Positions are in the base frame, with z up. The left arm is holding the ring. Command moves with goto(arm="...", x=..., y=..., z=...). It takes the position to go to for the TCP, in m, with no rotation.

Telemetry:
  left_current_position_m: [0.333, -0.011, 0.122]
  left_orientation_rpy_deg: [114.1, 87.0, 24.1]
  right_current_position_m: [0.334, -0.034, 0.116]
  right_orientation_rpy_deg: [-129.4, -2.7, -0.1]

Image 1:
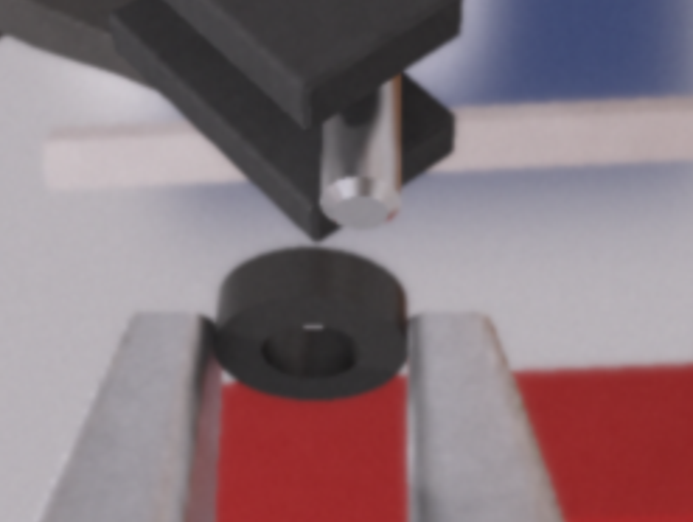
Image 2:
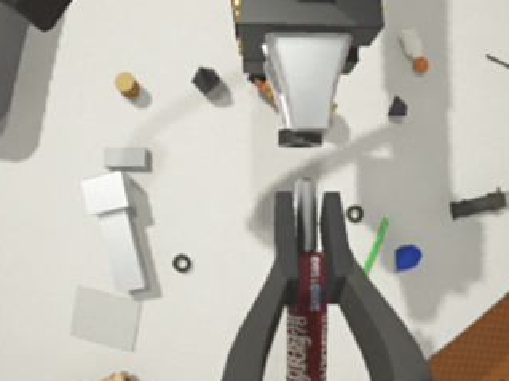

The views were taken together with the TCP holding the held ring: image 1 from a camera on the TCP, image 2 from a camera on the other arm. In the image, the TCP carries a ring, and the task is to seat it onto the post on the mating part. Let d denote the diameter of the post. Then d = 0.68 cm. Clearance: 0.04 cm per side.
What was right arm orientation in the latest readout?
[-129.4, -2.7, -0.1]
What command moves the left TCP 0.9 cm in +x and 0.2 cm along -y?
goto(arm="left", x=0.342, y=-0.013, z=0.122)
